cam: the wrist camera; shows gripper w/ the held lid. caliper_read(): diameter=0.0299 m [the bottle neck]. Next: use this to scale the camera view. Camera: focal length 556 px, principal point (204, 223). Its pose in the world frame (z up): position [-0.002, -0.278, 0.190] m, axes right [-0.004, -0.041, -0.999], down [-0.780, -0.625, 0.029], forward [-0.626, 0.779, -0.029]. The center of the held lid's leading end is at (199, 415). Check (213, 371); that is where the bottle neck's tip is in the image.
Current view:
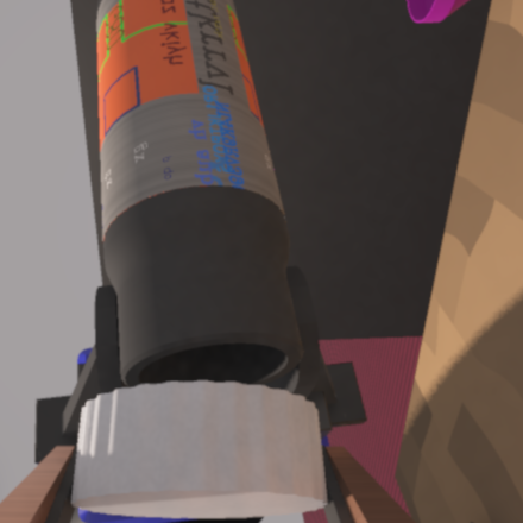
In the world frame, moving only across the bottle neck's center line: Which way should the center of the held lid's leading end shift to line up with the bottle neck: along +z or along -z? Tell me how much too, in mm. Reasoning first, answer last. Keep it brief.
Move right ≈ 3.0 mm, along [0.07, 0.06, -1.00]
Move to the far side ≈ 1.3 mm, along [-0.95, 0.32, -0.05]
z: 3.0 × -1.0 + 1.3 × -0.05 = -3.1 mm
=> 3.1 mm -z
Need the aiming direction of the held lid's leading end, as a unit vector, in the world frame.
[0.32, 0.95, -0.04]
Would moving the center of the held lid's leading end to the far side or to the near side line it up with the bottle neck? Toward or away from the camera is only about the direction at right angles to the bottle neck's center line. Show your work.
Leading end at (199, 415), bottle neck at (213, 371)
Gap along the axis ≈ 7.0 mm
Pushed straight on, it lands at (194, 371)
Its miss has a component of 2.6 px to the near side
Scale that way ≈ 1.94 px/mm
Offset = 2.6 / 1.94 = 1.3 mm
=> far side
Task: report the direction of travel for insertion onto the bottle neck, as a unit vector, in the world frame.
[0.31, 0.95, 0.08]
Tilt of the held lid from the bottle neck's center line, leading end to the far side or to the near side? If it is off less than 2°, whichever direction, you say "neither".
neither
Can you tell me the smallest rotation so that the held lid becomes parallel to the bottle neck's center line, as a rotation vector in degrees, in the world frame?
[7, -2, 0]
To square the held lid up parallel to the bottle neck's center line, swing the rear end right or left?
right
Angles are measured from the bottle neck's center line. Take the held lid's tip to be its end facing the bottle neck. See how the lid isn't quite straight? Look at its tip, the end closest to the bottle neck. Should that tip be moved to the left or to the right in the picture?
Left
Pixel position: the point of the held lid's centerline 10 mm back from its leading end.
(199, 486)
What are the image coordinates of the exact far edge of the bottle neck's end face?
(215, 395)
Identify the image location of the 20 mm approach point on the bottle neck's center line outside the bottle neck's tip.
(231, 507)
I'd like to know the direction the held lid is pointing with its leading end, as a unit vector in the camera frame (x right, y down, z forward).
[0.00, -0.84, 0.54]
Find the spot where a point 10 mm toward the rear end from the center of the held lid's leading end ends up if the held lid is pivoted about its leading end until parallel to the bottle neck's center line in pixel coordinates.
(208, 486)
